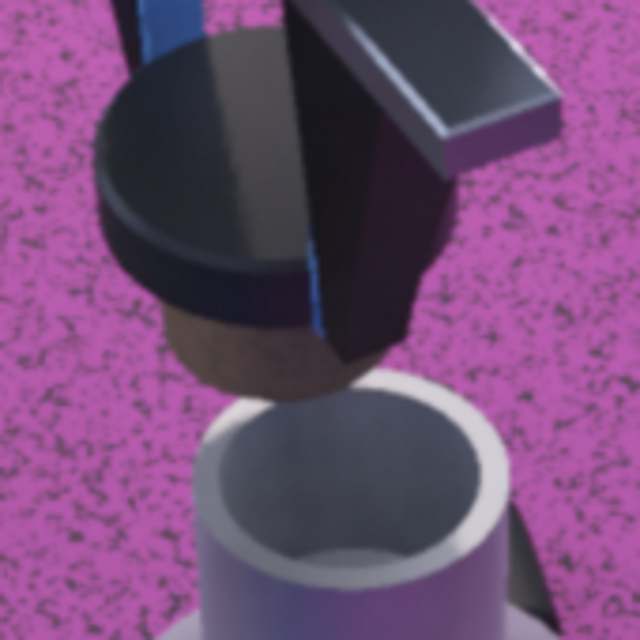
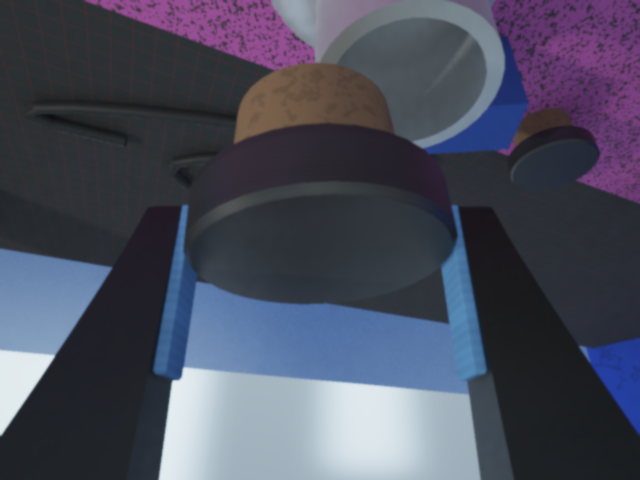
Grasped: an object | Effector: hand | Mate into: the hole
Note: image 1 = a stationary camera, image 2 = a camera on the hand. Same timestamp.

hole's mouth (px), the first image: (350, 474)
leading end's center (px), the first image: (281, 316)
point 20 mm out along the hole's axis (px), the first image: (347, 344)
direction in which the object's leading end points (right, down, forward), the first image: [0.03, 0.74, 0.67]
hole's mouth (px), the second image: (405, 90)
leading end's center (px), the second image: (313, 125)
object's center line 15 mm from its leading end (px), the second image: (317, 192)
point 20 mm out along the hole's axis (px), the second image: (415, 170)
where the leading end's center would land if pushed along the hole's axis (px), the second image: (315, 87)
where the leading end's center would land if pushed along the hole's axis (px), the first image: (283, 380)
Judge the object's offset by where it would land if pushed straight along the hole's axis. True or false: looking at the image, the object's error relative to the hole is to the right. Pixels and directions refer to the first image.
False
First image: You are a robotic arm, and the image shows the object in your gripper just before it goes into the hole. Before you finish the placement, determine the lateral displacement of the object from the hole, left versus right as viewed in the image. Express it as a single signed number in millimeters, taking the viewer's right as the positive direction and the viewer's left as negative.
-7.4 mm
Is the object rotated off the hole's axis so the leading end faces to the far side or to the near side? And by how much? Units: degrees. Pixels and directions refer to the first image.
4° to the far side
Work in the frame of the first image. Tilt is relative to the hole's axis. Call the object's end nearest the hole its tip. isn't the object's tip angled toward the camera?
no
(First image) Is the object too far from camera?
Yes
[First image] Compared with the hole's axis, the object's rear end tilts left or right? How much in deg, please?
0°
